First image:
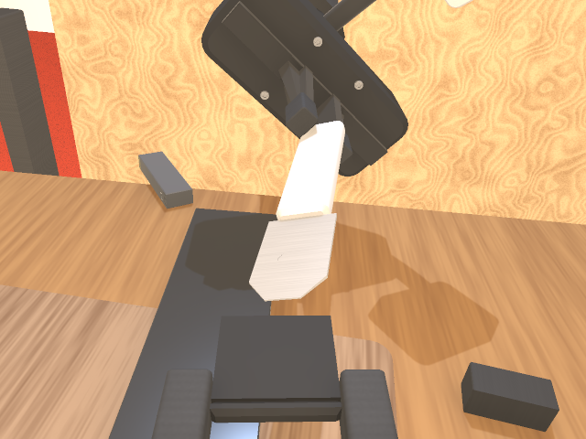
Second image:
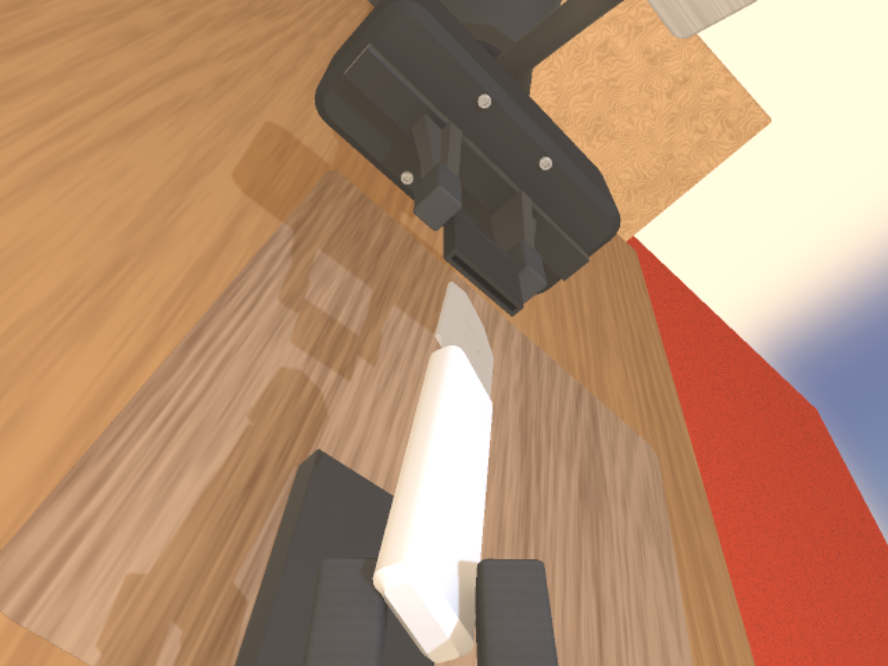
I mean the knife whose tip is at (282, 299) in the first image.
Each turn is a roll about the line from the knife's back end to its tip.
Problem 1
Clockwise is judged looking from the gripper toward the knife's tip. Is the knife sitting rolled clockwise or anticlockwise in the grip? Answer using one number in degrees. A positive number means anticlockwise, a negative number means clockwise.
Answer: 28
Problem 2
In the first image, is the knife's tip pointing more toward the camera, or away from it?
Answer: toward
